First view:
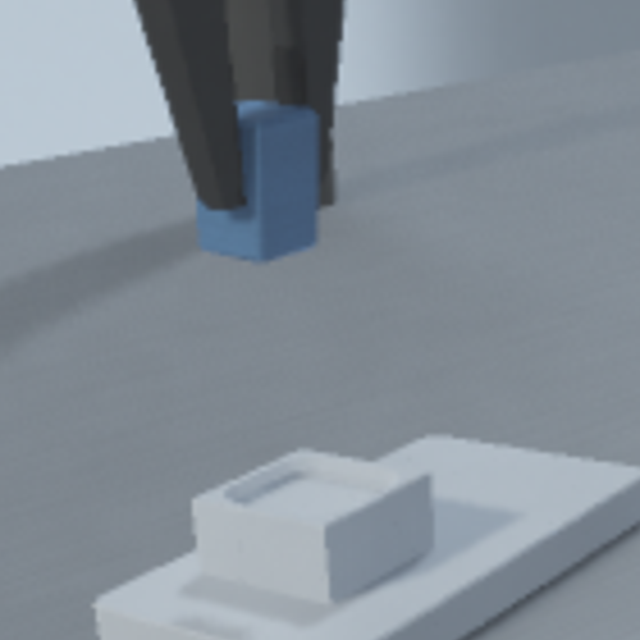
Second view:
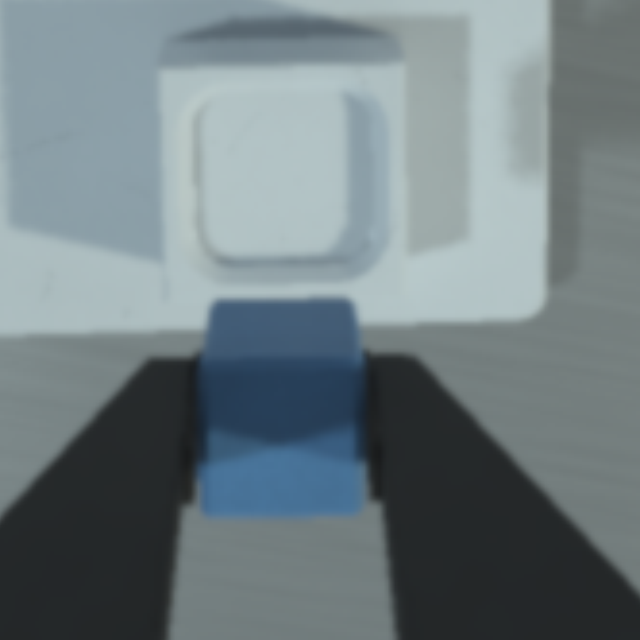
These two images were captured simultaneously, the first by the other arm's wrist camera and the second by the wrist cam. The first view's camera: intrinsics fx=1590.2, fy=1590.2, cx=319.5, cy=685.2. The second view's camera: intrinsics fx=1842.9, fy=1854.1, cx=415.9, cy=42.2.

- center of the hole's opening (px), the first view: (311,484)
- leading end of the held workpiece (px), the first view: (258,249)
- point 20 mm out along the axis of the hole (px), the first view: (300,368)
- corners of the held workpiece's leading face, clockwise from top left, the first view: (203,250), (256,235), (314,247), (261,264)
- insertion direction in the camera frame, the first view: [0.08, 0.89, 0.44]
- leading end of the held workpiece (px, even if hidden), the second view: (282,367)
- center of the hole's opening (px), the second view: (283,183)
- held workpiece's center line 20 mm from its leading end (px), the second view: (282,436)
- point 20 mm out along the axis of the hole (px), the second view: (283,238)
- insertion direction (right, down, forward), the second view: [-0.07, -0.22, 0.97]
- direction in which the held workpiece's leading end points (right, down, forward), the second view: [-0.07, -0.13, 0.99]
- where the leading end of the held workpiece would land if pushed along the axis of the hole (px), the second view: (282,239)
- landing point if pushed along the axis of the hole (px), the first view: (281,478)
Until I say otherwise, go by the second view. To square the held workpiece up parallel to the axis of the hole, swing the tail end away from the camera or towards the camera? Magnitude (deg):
away, 5°
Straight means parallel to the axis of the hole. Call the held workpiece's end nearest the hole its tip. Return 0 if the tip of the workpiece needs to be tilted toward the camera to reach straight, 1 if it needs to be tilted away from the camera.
0
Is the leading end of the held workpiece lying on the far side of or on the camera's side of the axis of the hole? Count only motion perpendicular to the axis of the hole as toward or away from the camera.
far side
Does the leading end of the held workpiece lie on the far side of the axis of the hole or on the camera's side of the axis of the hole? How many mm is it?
far side, 6.8 mm
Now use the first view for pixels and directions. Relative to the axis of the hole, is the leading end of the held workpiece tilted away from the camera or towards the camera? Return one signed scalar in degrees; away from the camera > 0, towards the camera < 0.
4
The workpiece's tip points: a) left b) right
a
